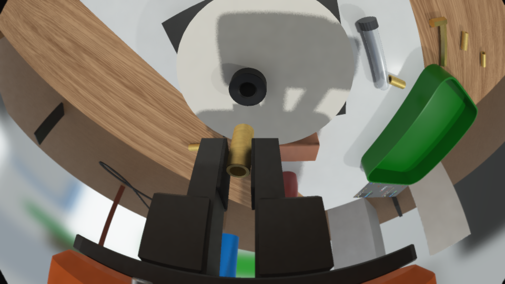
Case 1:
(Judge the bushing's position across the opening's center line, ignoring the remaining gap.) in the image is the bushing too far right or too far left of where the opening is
too far right

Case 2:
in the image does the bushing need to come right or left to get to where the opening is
left
